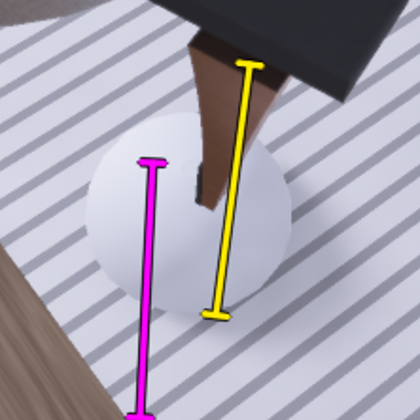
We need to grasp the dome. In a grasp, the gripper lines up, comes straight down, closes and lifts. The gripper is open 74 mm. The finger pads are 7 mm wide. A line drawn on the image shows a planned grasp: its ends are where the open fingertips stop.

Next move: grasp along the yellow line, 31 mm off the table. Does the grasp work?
No.
